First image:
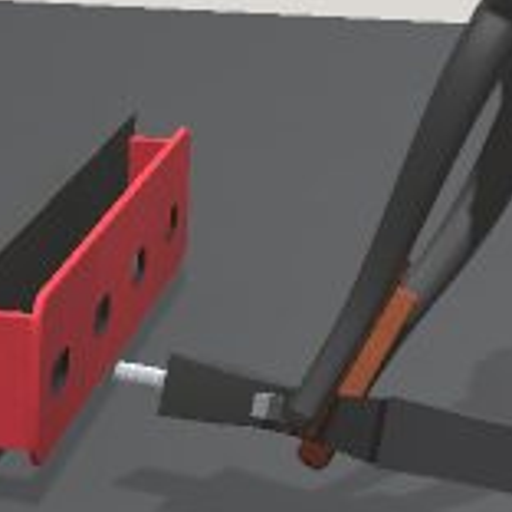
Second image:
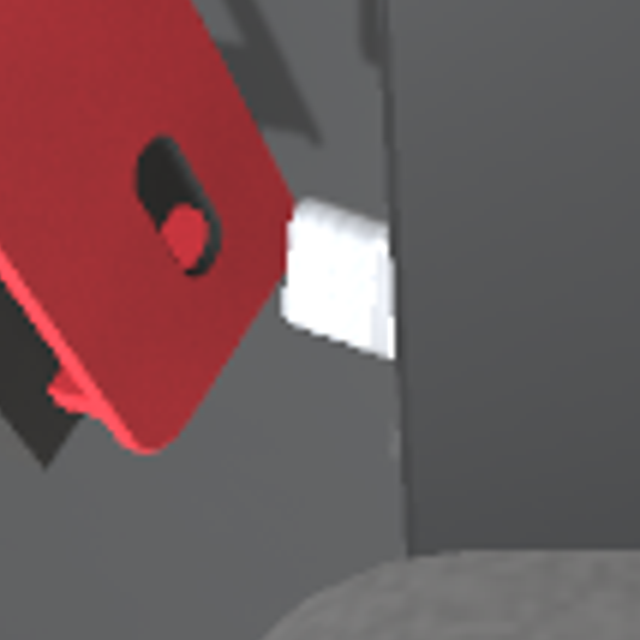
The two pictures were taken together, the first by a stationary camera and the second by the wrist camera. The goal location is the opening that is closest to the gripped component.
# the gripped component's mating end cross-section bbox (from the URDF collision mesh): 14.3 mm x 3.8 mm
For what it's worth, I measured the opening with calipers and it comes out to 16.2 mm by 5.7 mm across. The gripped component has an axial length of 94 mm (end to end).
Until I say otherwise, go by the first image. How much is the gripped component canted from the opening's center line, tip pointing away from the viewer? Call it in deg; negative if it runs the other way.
+16

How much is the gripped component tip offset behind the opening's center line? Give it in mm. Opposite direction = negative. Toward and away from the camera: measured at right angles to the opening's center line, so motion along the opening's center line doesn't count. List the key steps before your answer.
The first image: tip at [130, 374], opening at [60, 372]
The second image: tip at [296, 258], opening at [179, 207]
Let g be the gap along the axis, d the offset away from the first image's camera, and s the offset downward in the first image
s ≈ -0.7 mm
In the first image it looks 12.4 mm out along the axis: 0.98 g + 0.18 d = 12.4
In the second image it looks 2.3 mm across the axis (down is positive): -0.76 d - 0.65 s = 2.3
Solving: g = 13.1 mm, d = -2.4 mm
=> -2.4

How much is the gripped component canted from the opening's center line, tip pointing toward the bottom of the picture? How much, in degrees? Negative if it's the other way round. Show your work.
Tip at [130, 374]
50 mm back along its center line: [392, 432]
If it were straight, that would be at [413, 397]
The difference has a component of 36.0 px toward the bottom of the picture
At about 5.88 px/mm, that's 36.0 / 5.88 = 6.1 mm
Its tail end leans asin(6.1 / 50) = 7° that way, so its tip points toward the top of the picture
=> -7

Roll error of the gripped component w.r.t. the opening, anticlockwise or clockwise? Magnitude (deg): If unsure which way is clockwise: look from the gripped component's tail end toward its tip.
17° clockwise

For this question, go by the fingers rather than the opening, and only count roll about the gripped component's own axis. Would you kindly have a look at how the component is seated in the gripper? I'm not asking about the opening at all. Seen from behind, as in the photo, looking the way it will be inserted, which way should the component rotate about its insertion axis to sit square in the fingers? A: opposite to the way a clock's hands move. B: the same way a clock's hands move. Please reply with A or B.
B

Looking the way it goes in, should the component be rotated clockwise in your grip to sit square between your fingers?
Yes
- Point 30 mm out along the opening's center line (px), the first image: [226, 386]
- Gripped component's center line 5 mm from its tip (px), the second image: [346, 276]
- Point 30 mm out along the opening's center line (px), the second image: [456, 265]
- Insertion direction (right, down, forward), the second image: [-0.91, -0.13, 0.39]
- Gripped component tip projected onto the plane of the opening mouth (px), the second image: [180, 233]
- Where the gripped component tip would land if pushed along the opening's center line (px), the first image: [57, 368]
